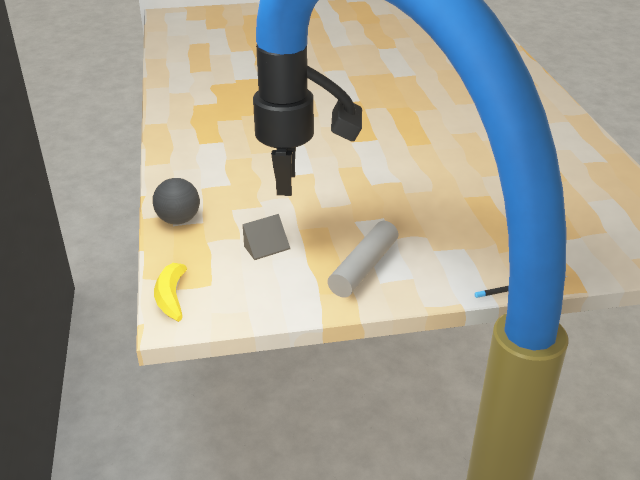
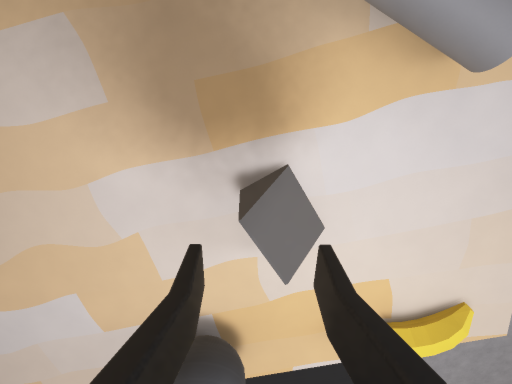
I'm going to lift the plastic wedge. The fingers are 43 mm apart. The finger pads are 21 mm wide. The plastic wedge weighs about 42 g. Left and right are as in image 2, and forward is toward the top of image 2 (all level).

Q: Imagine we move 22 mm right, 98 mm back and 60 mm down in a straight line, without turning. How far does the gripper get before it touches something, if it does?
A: All the way
